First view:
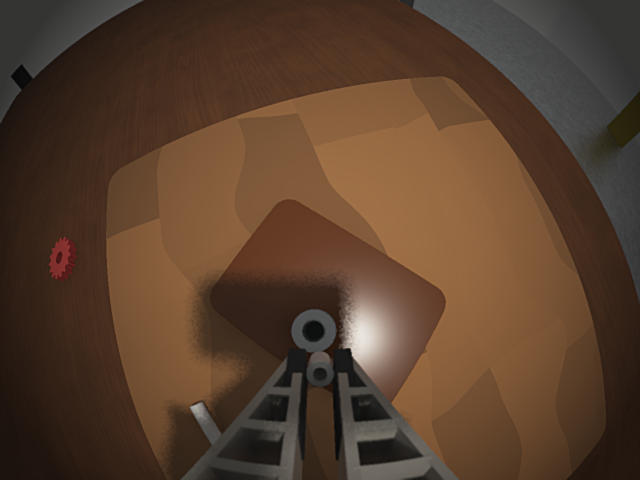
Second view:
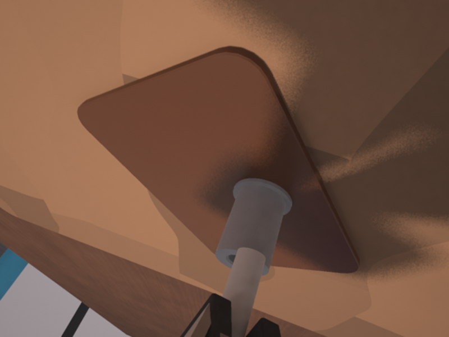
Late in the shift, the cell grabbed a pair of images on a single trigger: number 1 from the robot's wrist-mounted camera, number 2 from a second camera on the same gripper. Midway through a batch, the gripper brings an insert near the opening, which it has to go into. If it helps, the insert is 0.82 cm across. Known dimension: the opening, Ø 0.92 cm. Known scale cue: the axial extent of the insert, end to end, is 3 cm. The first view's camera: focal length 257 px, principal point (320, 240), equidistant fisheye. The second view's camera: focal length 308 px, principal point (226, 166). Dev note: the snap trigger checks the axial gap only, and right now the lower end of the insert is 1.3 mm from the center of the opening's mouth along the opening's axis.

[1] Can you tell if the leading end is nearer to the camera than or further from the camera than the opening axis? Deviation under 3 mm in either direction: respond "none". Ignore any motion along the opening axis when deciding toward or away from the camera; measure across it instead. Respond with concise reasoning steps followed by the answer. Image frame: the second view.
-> Leading end at (251, 254), opening at (241, 262)
Gap along the axis ≈ 1.3 mm
Pushed straight in, it lands at (252, 250)
Its miss has a component of 15.5 px nearer to the camera
Scale that way ≈ 1.25 px/mm
Offset = 15.5 / 1.25 = 12.4 mm
=> Nearer
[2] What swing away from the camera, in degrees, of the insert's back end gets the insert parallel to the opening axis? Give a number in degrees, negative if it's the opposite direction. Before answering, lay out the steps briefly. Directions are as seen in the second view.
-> Leading end at (251, 254)
10 mm back along its center line: (241, 289)
If it were straight, that would be at (241, 289)
The difference has a component of 0.0 px further from the camera
At about 1.11 px/mm, that's 0.0 / 1.11 = 0.0 mm
Its back end leans asin(0.0 / 10) = 0° that way
=> 0
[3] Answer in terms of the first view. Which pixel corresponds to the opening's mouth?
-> (313, 331)
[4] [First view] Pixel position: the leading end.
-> (320, 361)
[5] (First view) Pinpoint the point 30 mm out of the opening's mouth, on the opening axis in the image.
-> (310, 332)
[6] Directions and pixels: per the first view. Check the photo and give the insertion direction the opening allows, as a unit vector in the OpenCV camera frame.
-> [0.00, 0.33, 0.94]
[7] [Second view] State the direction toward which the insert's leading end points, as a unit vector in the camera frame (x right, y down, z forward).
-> [0.32, -0.75, 0.58]
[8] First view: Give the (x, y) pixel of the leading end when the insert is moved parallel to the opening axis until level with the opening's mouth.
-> (320, 360)
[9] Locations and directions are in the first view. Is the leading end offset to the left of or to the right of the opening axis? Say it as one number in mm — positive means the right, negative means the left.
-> 2.7
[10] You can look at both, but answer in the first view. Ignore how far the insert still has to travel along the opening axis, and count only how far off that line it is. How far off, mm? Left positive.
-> -2.7 mm
